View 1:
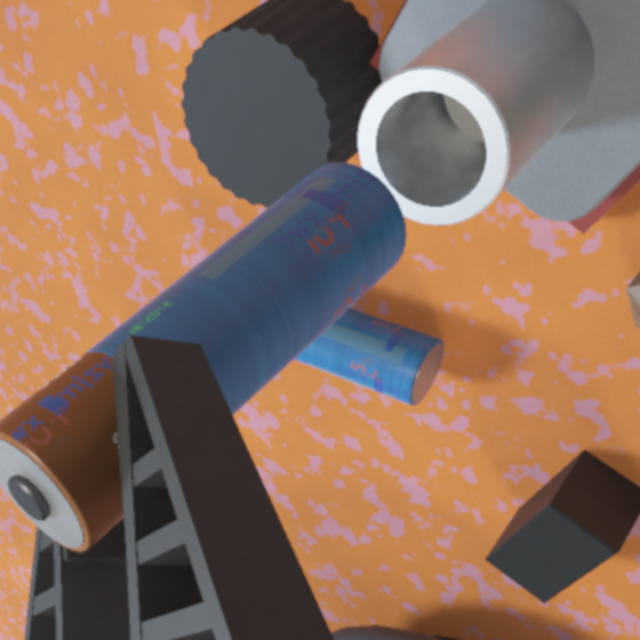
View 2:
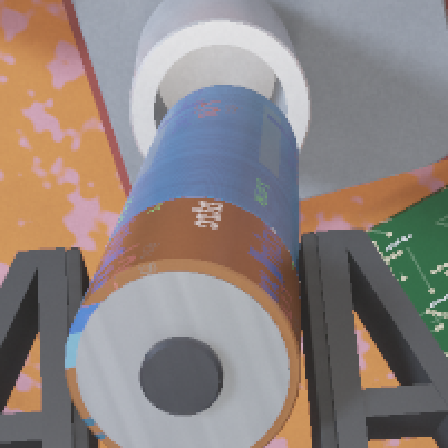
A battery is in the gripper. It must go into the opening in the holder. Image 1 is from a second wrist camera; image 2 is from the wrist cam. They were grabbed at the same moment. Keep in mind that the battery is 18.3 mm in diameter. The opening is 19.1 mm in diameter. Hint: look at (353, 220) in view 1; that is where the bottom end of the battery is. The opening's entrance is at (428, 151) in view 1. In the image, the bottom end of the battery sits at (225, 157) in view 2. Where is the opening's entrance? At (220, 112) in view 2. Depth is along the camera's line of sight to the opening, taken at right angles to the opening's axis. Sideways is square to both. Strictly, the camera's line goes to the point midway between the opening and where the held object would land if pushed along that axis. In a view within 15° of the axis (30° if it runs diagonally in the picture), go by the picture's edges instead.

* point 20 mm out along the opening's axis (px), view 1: (365, 209)
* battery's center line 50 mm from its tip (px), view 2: (196, 302)
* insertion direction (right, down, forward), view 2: [-0.04, -0.46, 0.89]
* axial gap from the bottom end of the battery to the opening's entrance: 24 mm
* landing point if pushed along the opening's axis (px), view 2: (220, 112)
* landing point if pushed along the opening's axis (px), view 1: (428, 150)
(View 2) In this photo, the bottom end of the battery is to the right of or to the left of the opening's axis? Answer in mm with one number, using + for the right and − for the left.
0
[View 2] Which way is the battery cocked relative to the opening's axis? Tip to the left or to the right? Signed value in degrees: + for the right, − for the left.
5
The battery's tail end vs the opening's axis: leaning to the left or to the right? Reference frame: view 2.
left
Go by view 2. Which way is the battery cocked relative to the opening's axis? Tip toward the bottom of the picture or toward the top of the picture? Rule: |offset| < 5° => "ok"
ok
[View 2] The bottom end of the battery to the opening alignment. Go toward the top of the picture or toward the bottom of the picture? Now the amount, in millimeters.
0 mm
